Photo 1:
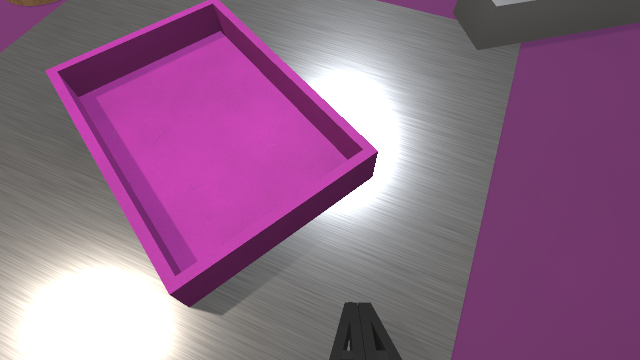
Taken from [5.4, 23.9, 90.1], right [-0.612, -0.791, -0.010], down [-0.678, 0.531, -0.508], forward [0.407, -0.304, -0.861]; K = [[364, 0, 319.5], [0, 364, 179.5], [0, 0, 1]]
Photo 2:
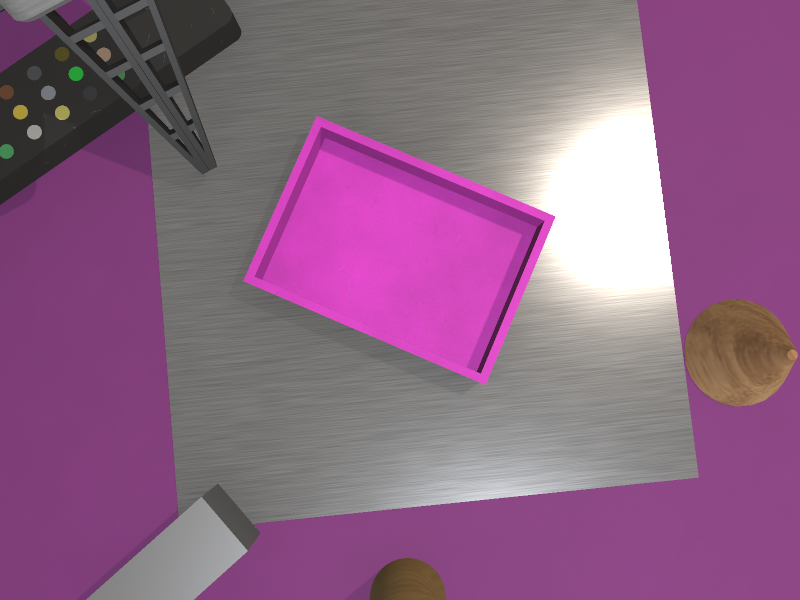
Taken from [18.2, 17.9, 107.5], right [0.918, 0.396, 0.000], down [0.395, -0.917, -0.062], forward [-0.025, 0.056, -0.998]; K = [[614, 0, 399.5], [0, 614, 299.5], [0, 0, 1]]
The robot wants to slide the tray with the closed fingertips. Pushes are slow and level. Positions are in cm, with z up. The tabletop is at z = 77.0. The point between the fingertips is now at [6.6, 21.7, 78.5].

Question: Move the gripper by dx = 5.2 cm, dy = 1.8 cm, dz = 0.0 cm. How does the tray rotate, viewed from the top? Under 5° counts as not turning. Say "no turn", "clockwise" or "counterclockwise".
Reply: clockwise

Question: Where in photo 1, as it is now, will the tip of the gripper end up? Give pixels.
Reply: [221, 220]

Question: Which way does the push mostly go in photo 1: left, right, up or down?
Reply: left
